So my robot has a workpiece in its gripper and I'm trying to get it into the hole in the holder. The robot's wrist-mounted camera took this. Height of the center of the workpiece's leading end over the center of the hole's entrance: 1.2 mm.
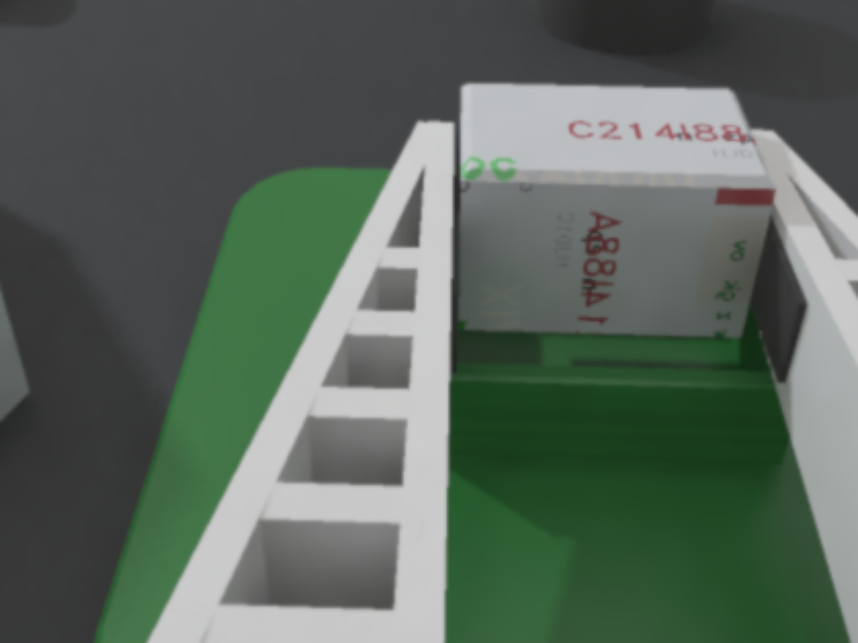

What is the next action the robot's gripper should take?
It's lined up and straight, so push it straight in.
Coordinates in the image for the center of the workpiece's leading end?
(588, 283)
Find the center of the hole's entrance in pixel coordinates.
(600, 294)
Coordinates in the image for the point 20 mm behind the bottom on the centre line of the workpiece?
(608, 127)
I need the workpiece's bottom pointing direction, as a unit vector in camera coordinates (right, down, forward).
[-0.01, 0.83, 0.56]
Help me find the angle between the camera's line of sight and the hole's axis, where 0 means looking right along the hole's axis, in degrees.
50.7°
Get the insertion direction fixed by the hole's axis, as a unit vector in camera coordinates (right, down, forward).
[-0.01, 0.83, 0.56]
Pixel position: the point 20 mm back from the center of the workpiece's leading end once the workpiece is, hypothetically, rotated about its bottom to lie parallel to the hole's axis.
(608, 127)
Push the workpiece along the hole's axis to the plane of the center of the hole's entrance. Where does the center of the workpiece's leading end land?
(587, 291)
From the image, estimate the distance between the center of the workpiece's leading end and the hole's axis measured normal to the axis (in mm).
1.5 mm
